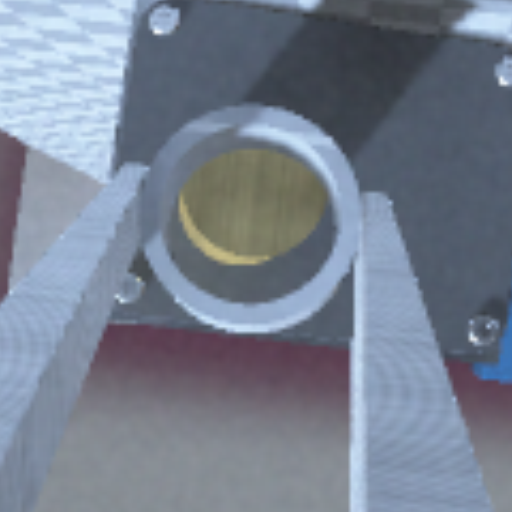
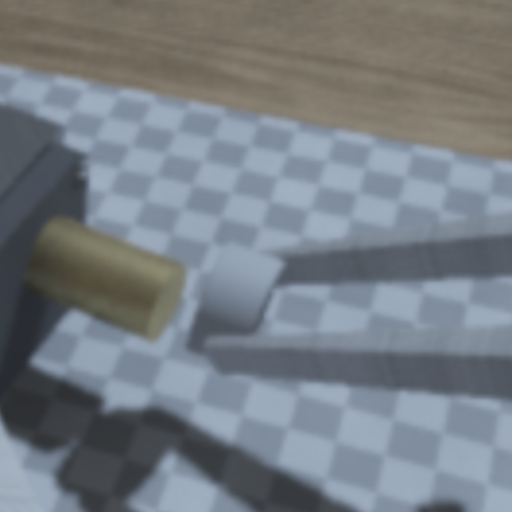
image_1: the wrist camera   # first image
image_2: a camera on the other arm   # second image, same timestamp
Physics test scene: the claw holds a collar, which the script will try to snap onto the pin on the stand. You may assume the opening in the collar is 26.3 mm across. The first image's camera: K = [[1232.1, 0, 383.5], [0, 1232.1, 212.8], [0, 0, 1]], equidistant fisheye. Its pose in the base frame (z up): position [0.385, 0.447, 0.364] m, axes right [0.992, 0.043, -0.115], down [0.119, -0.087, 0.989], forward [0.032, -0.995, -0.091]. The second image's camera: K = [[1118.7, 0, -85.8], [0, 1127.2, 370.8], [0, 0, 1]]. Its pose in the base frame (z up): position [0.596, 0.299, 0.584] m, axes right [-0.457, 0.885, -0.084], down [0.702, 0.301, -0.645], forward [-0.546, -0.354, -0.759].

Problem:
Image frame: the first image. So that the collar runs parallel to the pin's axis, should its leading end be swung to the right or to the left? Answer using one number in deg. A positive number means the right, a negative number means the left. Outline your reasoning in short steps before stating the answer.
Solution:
Leading end at x=252, y=230
10 mm back along its center line: x=250, y=220
If it were straight, that would be at x=256, y=226
The difference has a component of 6.0 px to the left
At about 6.7 px/mm, that's 6.0 / 6.7 = 0.9 mm
Its rear end leans asin(0.9 / 10) = 5° that way, so its leading end points to the right
=> -5

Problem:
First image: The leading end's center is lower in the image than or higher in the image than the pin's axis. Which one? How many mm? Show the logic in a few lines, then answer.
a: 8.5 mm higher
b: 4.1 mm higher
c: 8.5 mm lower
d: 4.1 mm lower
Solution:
Leading end at x=252, y=230, pin at x=255, y=183
Gap along the axis ≈ 11.2 mm
Pushed straight on, it lands at x=247, y=234
Its miss has a component of 51.1 px toward the bottom of the picture
Scale that way ≈ 6.01 px/mm
Offset = 51.1 / 6.01 = 8.5 mm
=> c

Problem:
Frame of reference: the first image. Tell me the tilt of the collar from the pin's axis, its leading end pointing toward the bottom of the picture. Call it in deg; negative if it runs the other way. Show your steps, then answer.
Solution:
Leading end at x=252, y=230
10 mm back along its center line: x=250, y=220
If it were straight, that would be at x=256, y=226
The difference has a component of 6.6 px toward the top of the picture
At about 6.71 px/mm, that's 6.6 / 6.71 = 1.0 mm
Its rear end leans asin(1.0 / 10) = 6° that way, so its leading end points toward the bottom of the picture
=> 6
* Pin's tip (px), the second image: x=168, y=303
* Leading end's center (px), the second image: x=207, y=296
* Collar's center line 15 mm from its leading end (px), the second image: x=258, y=315
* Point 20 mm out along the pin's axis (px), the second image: x=232, y=329
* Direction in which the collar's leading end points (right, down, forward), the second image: [-0.88, -0.38, 0.30]
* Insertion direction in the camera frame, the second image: [-0.82, -0.39, 0.42]
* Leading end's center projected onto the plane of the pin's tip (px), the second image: x=171, y=282

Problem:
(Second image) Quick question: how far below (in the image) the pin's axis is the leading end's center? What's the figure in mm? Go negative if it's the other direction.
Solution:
-5.9

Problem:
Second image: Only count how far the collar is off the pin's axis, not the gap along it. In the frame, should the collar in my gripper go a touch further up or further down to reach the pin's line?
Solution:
down

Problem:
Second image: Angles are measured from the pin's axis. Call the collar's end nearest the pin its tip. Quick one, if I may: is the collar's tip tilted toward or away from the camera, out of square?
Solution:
Toward

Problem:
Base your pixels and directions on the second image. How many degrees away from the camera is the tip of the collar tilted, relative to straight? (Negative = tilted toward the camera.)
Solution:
-8°
